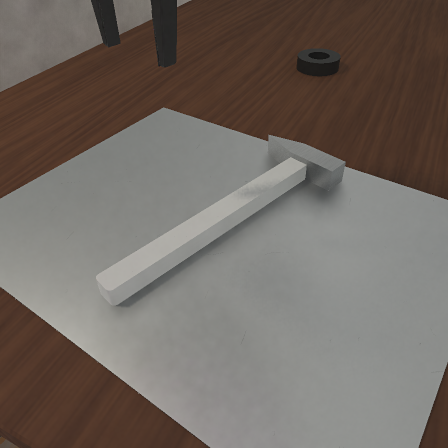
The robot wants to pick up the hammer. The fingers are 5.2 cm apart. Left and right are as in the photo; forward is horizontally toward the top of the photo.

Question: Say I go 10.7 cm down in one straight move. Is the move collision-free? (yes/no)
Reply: yes
